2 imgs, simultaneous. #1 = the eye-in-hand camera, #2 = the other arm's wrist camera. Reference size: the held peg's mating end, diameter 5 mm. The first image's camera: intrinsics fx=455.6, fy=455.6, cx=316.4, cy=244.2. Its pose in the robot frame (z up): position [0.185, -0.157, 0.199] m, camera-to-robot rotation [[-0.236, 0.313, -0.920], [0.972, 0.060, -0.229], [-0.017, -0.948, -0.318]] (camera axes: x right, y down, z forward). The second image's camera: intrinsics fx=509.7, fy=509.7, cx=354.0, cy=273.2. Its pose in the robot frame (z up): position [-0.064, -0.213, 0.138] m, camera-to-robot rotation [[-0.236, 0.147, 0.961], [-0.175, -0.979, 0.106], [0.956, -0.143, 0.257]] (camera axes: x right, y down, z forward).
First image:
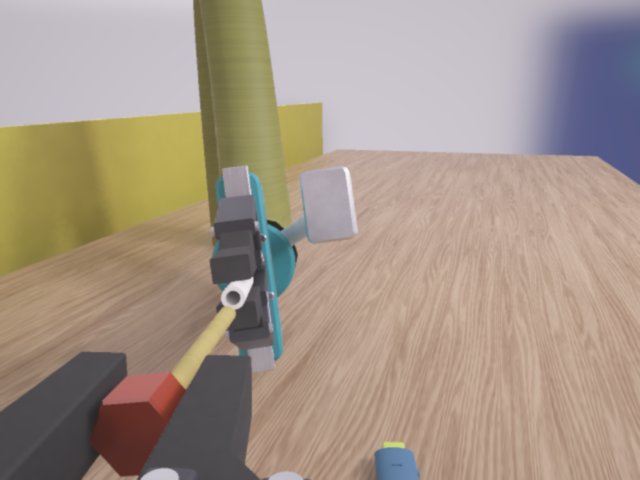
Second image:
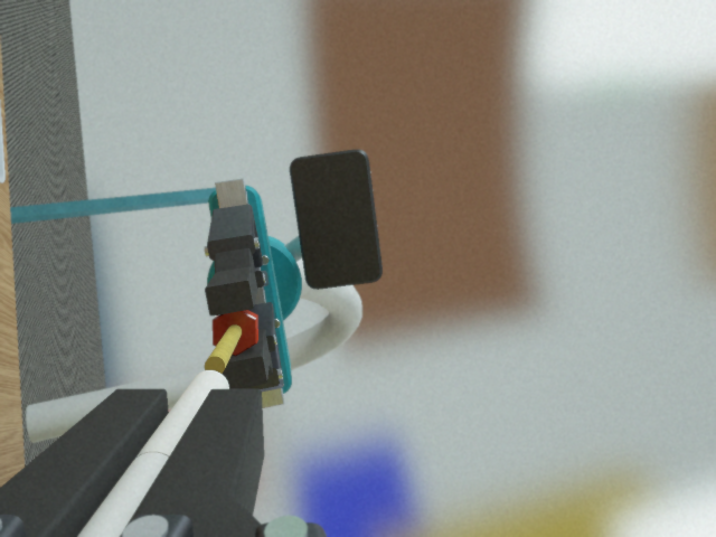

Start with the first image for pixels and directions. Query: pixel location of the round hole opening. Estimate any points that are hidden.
[233, 297]
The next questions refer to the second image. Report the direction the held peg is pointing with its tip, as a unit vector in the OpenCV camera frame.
[0.14, 0.04, -0.99]
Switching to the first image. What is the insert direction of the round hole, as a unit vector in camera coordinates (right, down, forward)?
[-0.09, -0.03, 1.00]
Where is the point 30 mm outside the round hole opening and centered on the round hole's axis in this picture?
[222, 314]
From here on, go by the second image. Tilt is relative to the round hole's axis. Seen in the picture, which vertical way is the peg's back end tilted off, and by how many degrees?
Down, 10°
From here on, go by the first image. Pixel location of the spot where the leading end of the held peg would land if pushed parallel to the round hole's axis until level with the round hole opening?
[232, 306]
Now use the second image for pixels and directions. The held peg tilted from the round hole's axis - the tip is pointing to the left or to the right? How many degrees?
8° right
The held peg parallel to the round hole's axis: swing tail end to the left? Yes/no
No
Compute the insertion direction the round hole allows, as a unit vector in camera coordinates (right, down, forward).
[0.00, 0.22, -0.98]
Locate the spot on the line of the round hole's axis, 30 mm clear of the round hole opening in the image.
[240, 340]
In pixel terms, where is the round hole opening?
[210, 387]
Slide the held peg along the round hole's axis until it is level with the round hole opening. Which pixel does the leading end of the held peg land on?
[197, 390]
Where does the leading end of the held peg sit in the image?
[214, 366]
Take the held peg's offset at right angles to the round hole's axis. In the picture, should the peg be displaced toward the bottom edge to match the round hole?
No
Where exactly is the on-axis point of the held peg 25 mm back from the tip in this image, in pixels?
[225, 347]
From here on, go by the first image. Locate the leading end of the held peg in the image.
[227, 313]
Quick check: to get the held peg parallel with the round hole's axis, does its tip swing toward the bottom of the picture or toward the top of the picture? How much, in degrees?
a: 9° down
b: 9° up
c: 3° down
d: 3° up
a
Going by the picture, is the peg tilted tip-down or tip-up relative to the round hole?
tip-up
